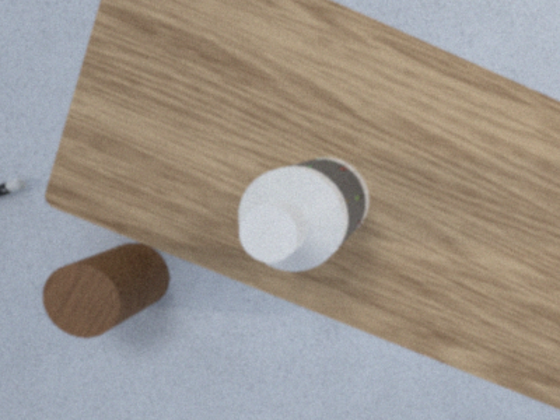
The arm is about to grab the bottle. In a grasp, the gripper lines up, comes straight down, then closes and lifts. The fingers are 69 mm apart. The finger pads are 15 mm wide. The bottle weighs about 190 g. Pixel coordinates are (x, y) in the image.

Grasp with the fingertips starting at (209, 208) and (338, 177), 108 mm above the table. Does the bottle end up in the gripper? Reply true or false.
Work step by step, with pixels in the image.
Way in: clear.
The fingers overlap it by 23 mm from their tips.
They meet a corner or a slope.
That's too steep for friction to hold.
Answer: false
